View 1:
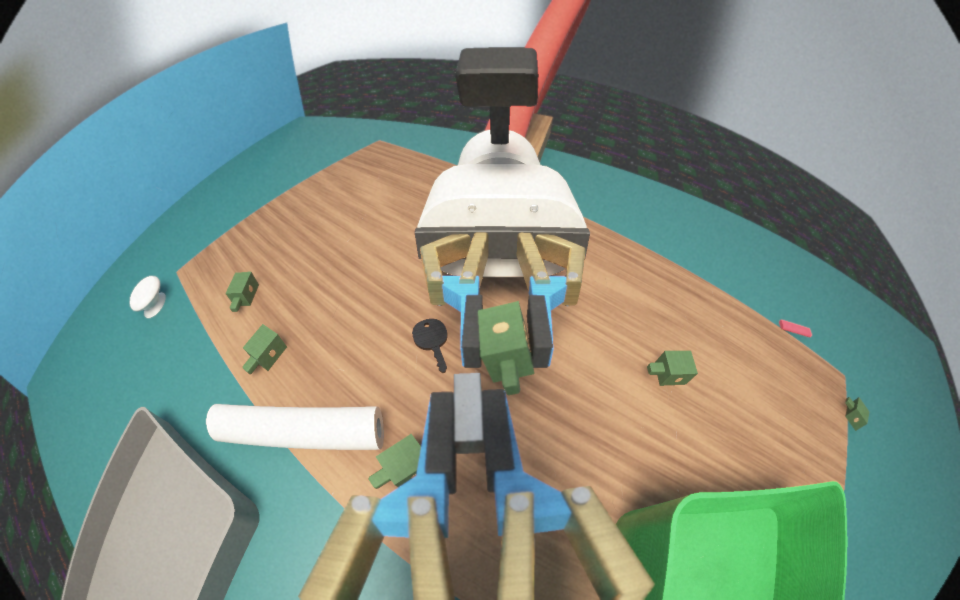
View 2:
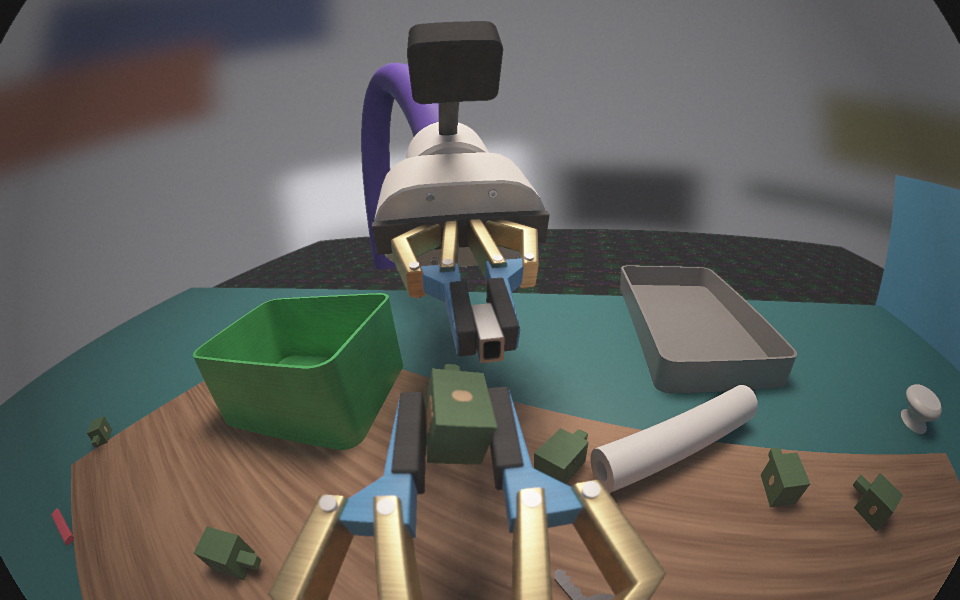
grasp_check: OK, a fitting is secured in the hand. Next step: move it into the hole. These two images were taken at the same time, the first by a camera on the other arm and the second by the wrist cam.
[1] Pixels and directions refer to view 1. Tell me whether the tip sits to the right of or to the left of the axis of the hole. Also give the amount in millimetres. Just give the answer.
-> right, 15 mm
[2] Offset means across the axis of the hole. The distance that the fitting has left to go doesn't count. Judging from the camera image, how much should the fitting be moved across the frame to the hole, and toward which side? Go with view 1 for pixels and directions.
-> 15 mm toward the left
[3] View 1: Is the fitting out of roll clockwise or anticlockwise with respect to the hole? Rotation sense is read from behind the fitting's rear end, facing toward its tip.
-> clockwise
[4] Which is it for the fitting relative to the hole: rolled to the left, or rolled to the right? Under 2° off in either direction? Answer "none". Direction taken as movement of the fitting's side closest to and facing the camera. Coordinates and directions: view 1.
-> left
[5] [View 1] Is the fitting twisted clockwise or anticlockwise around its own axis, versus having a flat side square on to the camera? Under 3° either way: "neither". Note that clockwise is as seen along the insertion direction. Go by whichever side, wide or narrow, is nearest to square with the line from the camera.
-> clockwise
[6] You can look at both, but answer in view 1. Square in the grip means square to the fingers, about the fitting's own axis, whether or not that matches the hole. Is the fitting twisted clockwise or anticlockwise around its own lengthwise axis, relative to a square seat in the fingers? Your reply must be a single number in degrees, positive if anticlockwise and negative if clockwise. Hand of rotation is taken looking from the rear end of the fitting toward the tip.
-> -15
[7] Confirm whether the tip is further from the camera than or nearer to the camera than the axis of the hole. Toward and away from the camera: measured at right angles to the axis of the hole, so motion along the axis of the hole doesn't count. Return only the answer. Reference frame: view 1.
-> further
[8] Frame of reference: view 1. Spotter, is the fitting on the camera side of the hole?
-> No
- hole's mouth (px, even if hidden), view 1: (467, 382)
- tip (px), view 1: (511, 390)
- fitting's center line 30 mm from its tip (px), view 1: (504, 328)
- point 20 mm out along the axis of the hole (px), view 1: (466, 338)
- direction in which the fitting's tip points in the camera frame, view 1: [0.05, 0.69, -0.73]
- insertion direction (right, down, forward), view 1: [0.05, 0.68, -0.73]
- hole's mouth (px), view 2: (491, 350)
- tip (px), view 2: (450, 370)
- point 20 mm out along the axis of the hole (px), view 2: (503, 388)
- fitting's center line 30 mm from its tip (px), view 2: (458, 434)
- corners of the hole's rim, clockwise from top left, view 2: (483, 342), (500, 340), (499, 357), (484, 359)
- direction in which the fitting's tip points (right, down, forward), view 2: [-0.15, -0.48, 0.86]
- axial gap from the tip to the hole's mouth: 0 mm
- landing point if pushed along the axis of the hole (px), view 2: (450, 370)
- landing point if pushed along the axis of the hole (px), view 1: (512, 390)
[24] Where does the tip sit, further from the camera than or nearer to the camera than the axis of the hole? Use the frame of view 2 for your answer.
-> further
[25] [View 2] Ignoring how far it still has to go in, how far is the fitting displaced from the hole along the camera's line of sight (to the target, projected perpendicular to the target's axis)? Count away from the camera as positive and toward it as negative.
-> +5 mm
